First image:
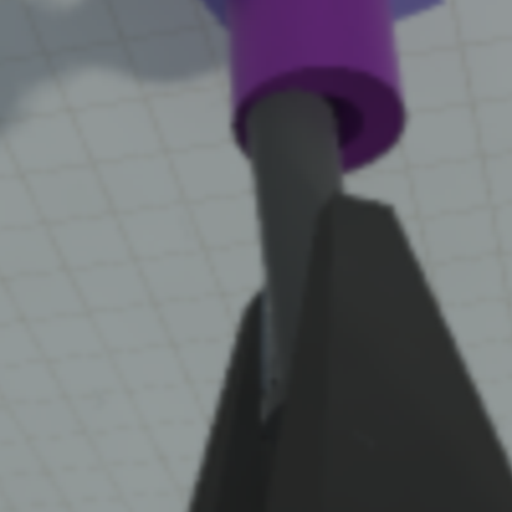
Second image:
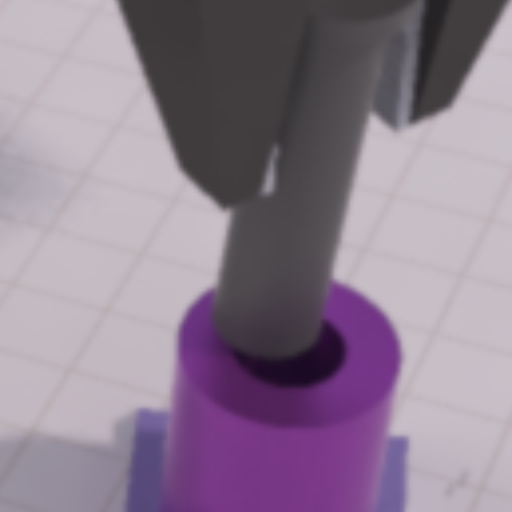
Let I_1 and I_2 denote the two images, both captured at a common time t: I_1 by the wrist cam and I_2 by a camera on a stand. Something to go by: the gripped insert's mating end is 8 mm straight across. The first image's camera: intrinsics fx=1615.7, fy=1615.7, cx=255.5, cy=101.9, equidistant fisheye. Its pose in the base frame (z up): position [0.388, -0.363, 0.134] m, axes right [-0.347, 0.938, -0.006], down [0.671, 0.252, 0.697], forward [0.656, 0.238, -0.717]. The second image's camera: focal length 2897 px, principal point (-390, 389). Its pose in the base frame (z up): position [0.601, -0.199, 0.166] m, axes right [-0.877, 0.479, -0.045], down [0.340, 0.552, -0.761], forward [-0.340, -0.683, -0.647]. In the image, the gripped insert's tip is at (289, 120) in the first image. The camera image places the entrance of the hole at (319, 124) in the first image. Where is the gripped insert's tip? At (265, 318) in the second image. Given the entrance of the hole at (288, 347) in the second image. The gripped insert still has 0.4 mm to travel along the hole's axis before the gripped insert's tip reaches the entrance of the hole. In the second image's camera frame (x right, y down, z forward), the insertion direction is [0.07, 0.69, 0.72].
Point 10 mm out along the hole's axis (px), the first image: (326, 211)
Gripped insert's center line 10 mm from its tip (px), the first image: (301, 205)
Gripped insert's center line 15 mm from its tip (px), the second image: (298, 165)
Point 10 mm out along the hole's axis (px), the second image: (303, 247)
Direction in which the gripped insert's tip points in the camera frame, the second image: [0.01, 0.69, 0.72]
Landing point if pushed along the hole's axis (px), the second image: (265, 322)
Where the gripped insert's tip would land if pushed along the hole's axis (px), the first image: (289, 117)

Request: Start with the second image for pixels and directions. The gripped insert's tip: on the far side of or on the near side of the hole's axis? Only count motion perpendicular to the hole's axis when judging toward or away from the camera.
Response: Far side

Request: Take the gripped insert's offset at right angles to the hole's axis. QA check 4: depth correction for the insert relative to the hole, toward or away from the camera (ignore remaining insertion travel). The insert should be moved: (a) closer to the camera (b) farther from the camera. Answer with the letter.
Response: a

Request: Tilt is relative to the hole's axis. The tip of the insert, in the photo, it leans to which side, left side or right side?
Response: left

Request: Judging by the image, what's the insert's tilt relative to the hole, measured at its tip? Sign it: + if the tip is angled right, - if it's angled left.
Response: -3°

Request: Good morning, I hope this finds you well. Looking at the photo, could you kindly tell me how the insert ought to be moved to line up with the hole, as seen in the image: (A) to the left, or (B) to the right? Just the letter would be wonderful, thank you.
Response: B

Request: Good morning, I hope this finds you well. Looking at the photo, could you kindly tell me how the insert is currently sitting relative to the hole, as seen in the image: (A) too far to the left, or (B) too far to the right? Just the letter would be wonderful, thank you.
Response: A
